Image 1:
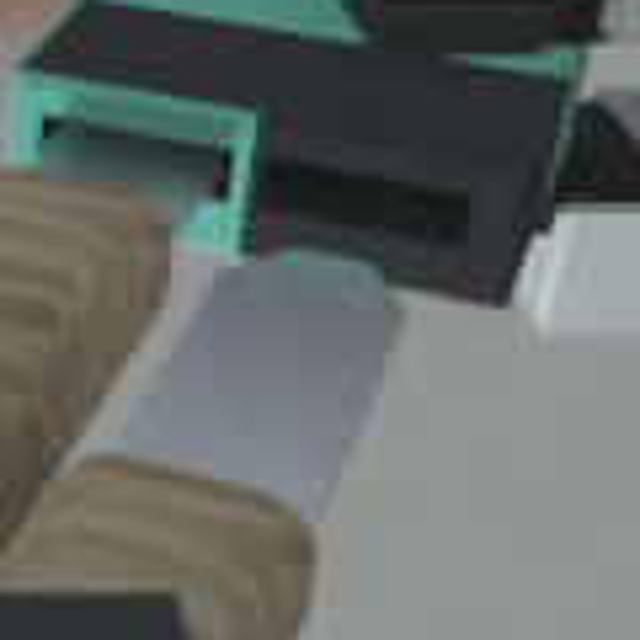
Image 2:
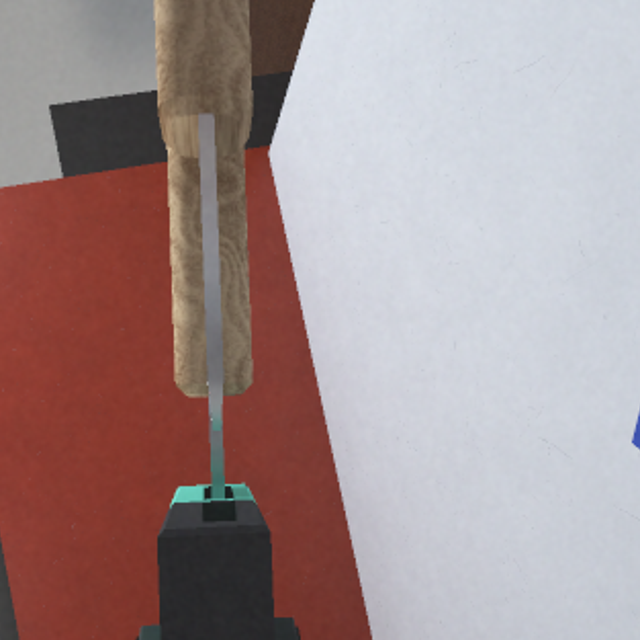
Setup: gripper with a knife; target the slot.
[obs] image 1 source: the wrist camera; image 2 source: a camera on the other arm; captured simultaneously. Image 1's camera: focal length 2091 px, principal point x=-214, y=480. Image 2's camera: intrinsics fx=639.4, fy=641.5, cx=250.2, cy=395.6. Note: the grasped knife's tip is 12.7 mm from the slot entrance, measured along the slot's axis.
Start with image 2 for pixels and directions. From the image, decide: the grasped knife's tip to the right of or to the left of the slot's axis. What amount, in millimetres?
0.0 mm
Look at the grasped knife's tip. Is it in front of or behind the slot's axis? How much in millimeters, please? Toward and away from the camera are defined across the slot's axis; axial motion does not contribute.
0.0 mm
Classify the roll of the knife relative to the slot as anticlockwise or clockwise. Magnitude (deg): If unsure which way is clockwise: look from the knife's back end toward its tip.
0°
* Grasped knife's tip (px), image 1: x=331, y=261
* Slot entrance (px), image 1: x=362, y=202
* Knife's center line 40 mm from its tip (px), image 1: x=210, y=491
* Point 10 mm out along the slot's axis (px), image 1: x=338, y=248
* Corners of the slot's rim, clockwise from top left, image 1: x=263, y=156, x=473, y=196, x=462, y=250, x=256, y=208
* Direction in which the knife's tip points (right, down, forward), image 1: [0.42, -0.52, 0.74]
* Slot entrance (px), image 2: x=219, y=510
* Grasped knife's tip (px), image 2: x=216, y=430
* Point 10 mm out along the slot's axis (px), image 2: x=217, y=447
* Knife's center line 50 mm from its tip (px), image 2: x=205, y=118
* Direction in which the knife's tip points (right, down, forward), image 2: [0.04, 1.00, -0.02]
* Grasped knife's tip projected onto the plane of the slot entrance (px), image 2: x=219, y=510
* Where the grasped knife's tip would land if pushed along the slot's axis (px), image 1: x=362, y=202
